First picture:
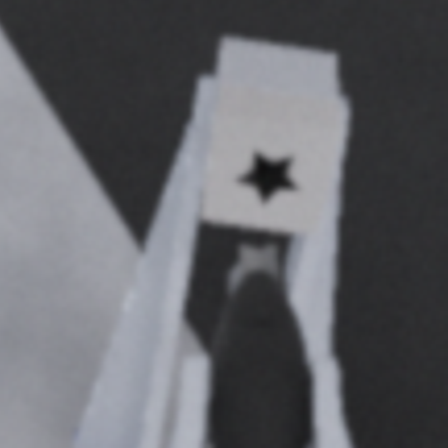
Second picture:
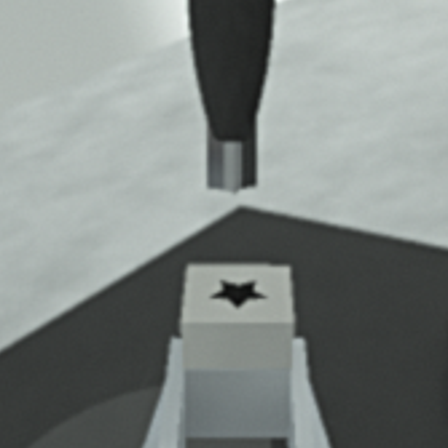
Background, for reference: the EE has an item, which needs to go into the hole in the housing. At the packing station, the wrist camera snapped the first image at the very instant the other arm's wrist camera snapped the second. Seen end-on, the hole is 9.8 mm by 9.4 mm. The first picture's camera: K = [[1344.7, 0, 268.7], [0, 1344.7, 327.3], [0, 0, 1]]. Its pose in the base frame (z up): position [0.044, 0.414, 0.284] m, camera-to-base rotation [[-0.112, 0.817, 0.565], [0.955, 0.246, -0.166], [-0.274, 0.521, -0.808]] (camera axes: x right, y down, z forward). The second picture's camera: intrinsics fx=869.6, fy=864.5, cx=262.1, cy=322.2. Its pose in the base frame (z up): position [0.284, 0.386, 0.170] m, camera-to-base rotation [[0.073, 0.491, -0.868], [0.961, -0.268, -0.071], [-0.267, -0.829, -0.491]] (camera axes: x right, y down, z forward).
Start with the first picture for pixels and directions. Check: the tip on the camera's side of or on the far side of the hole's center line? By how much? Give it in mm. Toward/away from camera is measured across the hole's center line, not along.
1.4 mm to the far side

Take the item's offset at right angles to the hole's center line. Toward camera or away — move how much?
1.4 mm toward the camera.

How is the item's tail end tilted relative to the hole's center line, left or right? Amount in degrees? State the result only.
0.8° right

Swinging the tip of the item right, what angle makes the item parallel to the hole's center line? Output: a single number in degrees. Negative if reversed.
0.8

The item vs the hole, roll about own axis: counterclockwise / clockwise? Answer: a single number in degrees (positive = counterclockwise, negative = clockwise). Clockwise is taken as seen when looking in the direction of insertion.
9.3

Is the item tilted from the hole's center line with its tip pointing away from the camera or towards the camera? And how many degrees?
4.9° away

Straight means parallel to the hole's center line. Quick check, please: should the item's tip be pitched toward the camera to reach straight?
Yes
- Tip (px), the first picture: (258, 264)
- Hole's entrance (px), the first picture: (269, 176)
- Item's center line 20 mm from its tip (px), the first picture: (259, 340)
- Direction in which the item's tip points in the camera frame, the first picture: [-0.01, -0.56, 0.83]
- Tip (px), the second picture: (230, 186)
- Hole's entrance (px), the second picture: (238, 292)
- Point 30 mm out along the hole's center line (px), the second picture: (238, 135)
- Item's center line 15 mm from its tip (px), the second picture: (230, 95)
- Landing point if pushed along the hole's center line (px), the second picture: (230, 297)
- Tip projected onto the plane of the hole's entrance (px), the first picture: (259, 184)

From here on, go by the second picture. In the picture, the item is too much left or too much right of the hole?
Too much left
